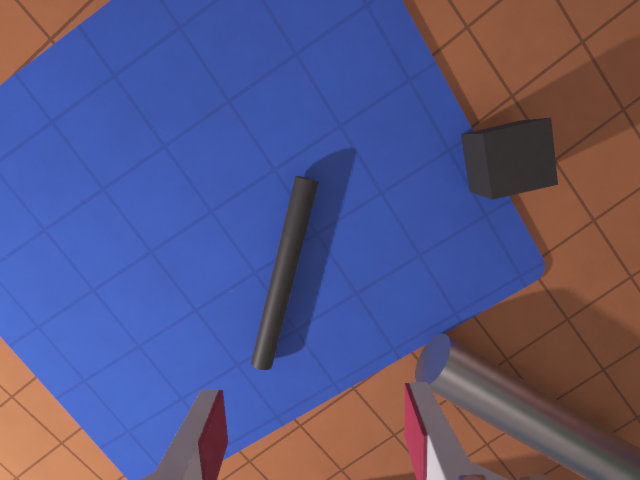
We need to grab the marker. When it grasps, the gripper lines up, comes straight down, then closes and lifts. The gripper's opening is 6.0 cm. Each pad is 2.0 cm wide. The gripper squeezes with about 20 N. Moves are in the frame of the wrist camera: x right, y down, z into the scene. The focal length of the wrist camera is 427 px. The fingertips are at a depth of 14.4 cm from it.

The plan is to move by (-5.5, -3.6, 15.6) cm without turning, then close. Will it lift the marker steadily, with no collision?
No

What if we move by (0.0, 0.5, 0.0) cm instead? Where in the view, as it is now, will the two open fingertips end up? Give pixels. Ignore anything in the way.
(226, 431) and (404, 425)

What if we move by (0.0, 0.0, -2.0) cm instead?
(210, 444) and (418, 437)

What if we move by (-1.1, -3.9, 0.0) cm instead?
(193, 300) and (371, 293)

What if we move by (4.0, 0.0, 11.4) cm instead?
(333, 338) and (432, 334)

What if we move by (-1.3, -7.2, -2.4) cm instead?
(160, 194) and (374, 185)

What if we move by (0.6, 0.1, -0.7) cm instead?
(239, 427) and (427, 420)

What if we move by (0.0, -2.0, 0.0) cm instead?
(226, 355) and (404, 348)

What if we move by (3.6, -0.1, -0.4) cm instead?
(333, 416) and (516, 410)
